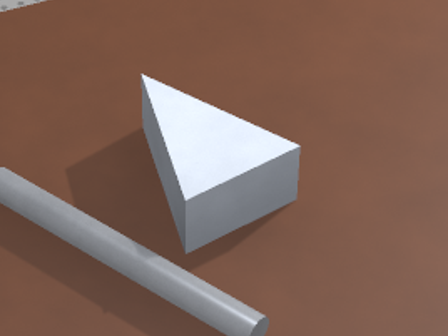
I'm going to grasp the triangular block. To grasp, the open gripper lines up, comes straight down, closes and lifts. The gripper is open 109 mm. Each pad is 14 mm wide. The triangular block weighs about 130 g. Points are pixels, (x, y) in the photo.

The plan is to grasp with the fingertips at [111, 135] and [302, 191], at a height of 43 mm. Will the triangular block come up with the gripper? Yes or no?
No
